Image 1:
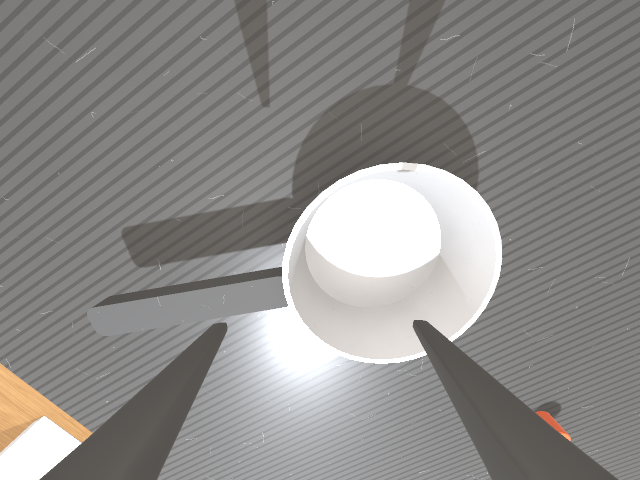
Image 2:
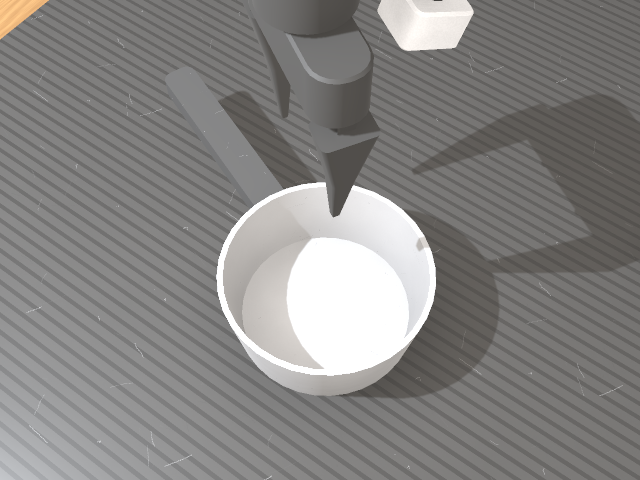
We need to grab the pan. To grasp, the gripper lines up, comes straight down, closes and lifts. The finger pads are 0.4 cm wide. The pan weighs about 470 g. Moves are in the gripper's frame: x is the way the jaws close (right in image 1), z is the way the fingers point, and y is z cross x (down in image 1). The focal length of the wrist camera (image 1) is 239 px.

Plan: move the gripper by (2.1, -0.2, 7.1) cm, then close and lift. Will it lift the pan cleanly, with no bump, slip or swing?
No

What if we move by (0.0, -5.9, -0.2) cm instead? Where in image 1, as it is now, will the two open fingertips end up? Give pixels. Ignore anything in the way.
(199, 162) and (438, 160)

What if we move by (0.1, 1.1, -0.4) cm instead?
(229, 359) and (417, 356)
